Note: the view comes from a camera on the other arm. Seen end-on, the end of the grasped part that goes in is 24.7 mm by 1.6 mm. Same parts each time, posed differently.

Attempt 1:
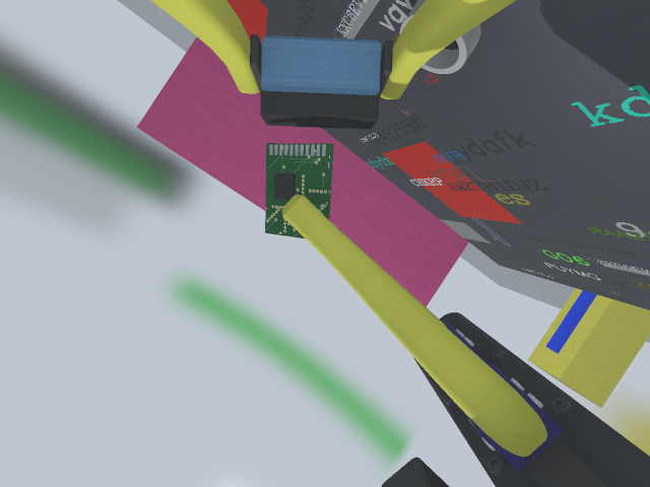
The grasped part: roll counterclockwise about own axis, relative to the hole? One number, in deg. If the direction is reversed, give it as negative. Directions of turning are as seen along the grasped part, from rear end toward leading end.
+24.7
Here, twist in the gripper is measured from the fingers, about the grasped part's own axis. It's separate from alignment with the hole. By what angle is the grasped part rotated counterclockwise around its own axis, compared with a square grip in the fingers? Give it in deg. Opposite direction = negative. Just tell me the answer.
+24.7
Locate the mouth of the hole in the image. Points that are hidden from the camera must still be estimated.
(319, 122)
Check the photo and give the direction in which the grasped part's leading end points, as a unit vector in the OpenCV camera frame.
[0.05, -0.98, -0.19]
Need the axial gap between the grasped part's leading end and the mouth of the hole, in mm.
7.2 mm

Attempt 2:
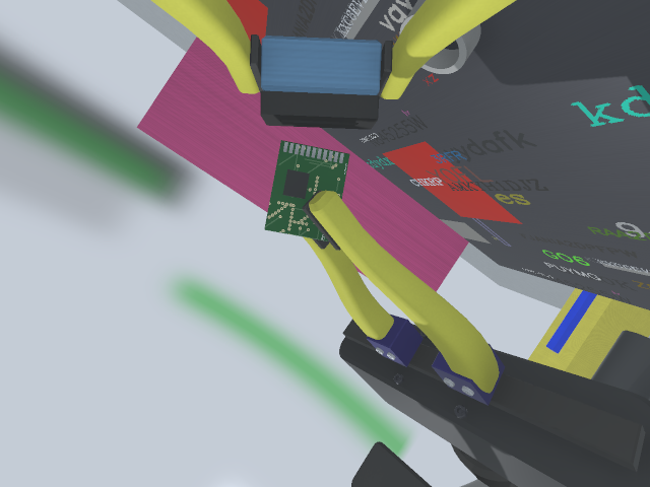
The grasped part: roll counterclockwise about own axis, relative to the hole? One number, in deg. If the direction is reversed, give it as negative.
-2.7
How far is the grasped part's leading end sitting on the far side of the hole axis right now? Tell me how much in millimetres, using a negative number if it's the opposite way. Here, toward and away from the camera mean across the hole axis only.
+5.8
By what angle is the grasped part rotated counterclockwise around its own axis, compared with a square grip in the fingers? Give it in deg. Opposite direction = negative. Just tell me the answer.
+28.1
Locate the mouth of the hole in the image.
(319, 122)
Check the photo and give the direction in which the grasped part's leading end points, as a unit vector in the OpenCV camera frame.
[0.18, -0.98, 0.04]
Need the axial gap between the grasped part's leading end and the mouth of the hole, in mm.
7.2 mm

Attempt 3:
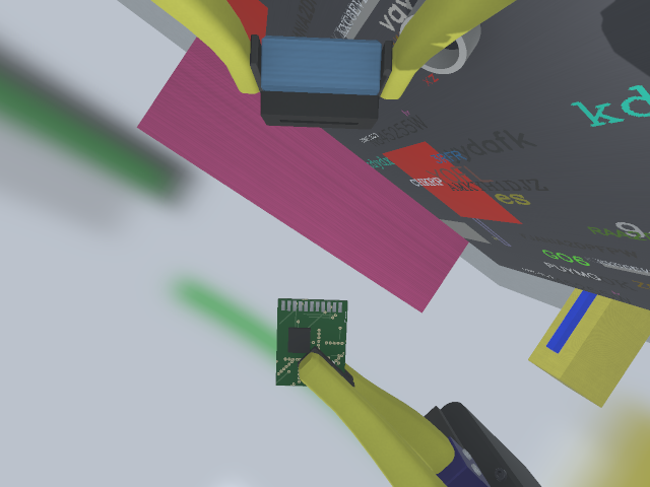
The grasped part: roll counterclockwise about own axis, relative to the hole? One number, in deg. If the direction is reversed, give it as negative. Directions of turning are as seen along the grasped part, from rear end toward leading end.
0.0
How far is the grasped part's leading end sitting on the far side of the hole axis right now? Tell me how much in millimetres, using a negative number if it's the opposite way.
0.0
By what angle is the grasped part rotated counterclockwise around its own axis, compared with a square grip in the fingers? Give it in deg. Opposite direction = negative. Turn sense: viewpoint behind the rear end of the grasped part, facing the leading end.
0.0
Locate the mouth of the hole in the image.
(319, 122)
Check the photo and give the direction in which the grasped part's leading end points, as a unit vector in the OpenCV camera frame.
[0.04, -0.99, -0.10]
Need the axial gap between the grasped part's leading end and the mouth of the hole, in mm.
60.8 mm

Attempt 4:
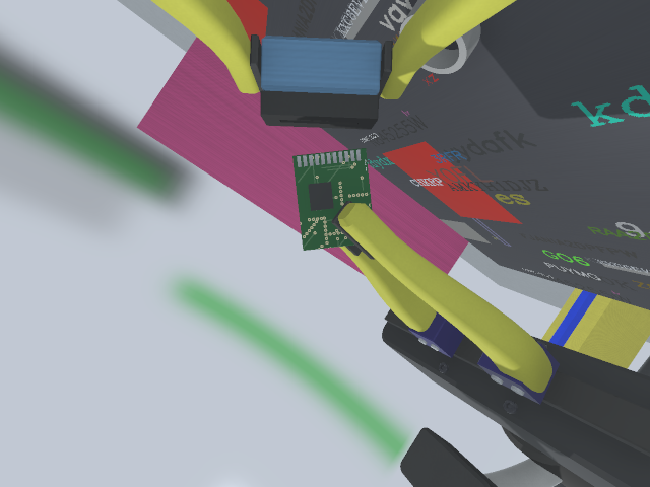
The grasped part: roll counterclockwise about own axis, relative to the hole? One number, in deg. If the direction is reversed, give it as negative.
+0.1
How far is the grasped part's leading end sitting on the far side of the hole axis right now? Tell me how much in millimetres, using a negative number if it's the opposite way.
-0.1
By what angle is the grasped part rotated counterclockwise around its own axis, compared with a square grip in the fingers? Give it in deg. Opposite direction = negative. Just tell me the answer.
+24.7
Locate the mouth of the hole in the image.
(319, 122)
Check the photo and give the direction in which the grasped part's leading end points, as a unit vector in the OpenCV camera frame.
[-0.11, -0.99, -0.05]
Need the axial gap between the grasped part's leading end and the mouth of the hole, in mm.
9.7 mm

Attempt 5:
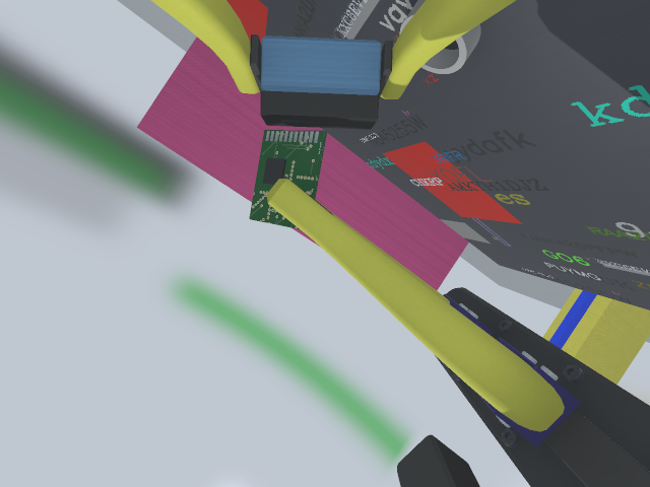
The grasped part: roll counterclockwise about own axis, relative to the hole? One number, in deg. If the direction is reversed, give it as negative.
+30.7
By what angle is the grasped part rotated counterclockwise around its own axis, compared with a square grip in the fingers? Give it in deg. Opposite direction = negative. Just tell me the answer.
+31.3
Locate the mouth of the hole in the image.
(319, 122)
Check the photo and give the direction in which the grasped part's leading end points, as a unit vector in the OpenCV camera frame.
[0.18, -0.98, -0.04]
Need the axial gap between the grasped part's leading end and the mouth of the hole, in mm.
3.1 mm

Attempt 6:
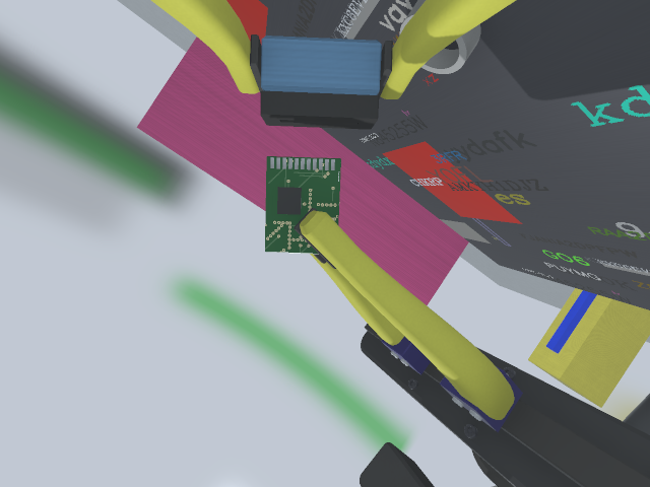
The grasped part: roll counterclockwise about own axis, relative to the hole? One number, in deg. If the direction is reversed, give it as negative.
+3.0
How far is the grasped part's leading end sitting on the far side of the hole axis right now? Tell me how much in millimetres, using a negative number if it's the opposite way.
-1.8
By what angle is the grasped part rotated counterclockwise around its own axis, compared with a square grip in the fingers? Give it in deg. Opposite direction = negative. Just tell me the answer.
+25.3
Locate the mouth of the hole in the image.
(319, 122)
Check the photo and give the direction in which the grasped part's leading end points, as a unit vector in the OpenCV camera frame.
[0.04, -0.99, -0.10]
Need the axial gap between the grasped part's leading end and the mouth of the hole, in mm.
12.0 mm

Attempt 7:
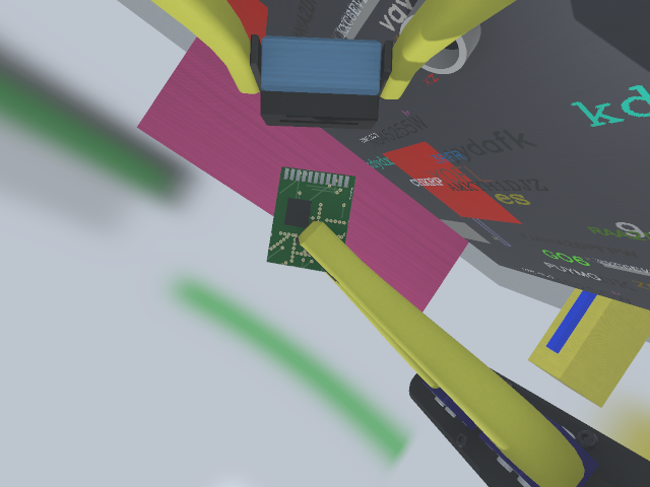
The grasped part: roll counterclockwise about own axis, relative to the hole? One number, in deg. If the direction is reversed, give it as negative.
+8.9
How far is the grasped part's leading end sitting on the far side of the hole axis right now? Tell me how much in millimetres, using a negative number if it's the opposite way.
-3.6
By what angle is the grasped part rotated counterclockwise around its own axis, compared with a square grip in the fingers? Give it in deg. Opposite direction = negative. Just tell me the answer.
+15.5
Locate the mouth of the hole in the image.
(319, 122)
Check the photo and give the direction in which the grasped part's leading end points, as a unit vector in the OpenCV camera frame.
[0.16, -0.99, 0.00]
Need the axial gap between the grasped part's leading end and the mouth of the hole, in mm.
16.6 mm
